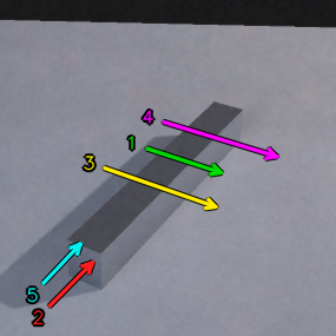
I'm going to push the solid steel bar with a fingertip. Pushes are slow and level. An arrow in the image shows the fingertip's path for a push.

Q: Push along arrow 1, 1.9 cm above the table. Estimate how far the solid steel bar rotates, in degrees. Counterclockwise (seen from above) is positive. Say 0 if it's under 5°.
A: -28
